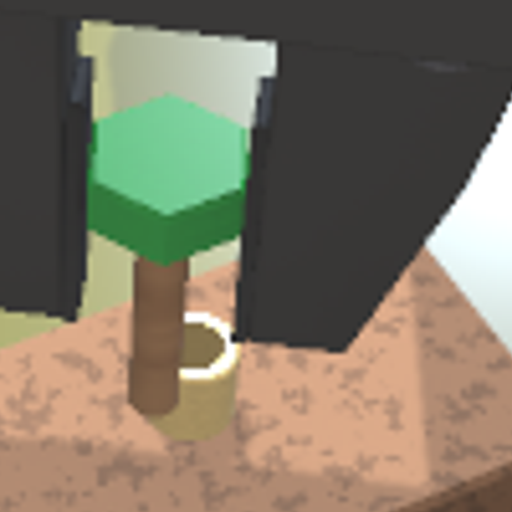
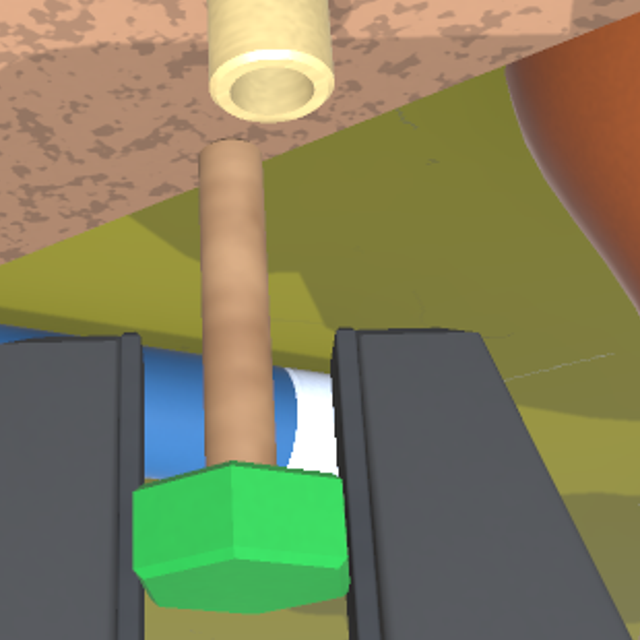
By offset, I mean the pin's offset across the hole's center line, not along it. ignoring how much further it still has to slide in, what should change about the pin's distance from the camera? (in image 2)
make it closer
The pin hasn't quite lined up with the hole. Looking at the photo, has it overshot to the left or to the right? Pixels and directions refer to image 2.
It has overshot to the left.
